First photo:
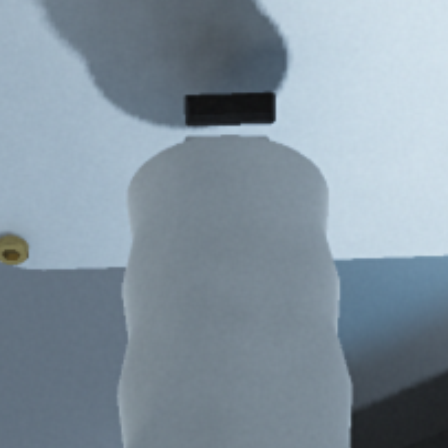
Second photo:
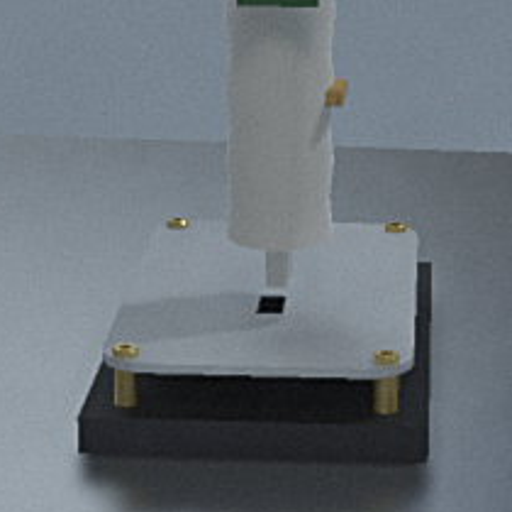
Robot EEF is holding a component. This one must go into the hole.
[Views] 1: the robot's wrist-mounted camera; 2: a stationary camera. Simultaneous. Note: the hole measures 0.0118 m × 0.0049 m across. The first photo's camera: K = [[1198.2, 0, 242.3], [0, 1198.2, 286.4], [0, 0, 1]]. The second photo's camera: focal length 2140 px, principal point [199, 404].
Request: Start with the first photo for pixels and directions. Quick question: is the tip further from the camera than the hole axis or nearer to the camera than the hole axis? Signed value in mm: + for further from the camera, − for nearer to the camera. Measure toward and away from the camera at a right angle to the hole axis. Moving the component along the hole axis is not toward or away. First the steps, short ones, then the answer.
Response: The first photo: tip at [226, 147], hole at [230, 109]
The second photo: tip at [279, 279], hole at [271, 304]
Let g be the gap along the axis, d the offset away from the first photo's camera, and s the offset to the right in the first photo
s ≈ -0.7 mm
In the first photo it looks 5.2 mm out along the axis: 0.64 g + 0.77 d = 5.2
In the second photo it looks 5.4 mm out along the axis: 0.95 g - 0.02 d + 0.31 s = 5.4
Solving: g = 6.0 mm, d = 1.8 mm
So: 1.8
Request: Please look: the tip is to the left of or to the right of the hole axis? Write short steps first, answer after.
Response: Tip at [226, 147], hole at [230, 109]
Gap along the axis ≈ 6.0 mm
Pushed straight in, it lands at [225, 119]
Its miss has a component of 5.2 px to the left
Scale that way ≈ 7.03 px/mm
Offset = 5.2 / 7.03 = 0.7 mm
So: Left
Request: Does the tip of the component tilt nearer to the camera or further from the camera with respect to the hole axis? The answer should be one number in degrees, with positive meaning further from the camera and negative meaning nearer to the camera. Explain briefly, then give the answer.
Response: If it were straight, the component would be seen about 42° from end-on
It's seen about 42° from end-on
Its rear end leans 42 - 42 = 0°
So: 0
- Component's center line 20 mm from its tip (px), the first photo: [230, 252]
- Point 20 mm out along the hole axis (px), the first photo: [234, 208]
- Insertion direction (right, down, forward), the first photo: [-0.03, -0.75, 0.67]
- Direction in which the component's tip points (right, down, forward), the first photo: [-0.03, -0.75, 0.67]
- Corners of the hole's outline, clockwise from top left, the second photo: [262, 296], [284, 296], [280, 313], [258, 312]
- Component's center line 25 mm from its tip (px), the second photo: [279, 169]
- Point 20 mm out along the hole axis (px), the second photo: [271, 217]
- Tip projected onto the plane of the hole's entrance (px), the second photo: [279, 305]
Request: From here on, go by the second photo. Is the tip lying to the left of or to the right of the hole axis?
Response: Right
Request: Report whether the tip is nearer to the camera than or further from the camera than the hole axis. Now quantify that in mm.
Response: Nearer, 0.9 mm
